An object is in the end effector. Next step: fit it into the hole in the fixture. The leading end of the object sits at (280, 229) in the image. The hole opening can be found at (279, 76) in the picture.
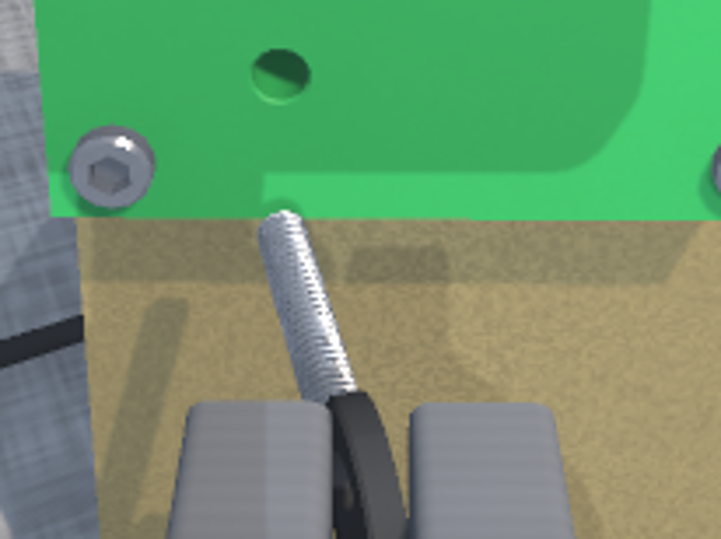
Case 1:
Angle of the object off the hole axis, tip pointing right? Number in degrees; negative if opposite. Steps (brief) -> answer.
Tip at (280, 229)
20 mm back along its center line: (345, 445)
If it were straight, that would be at (261, 426)
The difference has a component of 86.5 px right
At about 15.23 px/mm, that's 86.5 / 15.23 = 5.7 mm
Its tail end leans asin(5.7 / 20) = 17° that way, so its tip points left
So: -17
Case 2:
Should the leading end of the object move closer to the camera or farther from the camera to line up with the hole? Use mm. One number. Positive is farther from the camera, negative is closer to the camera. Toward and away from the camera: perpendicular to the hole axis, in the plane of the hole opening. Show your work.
Tip at (280, 229), hole at (279, 76)
Gap along the axis ≈ 4.7 mm
Pushed straight in, it lands at (283, 192)
Its miss has a component of 114.9 px farther from the camera
Scale that way ≈ 10.69 px/mm
Offset = 114.9 / 10.69 = 10.7 mm
So: -10.7
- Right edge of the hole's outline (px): (307, 79)
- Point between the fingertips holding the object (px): (370, 469)
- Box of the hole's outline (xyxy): [251, 52, 307, 101]
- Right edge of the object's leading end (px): (304, 226)
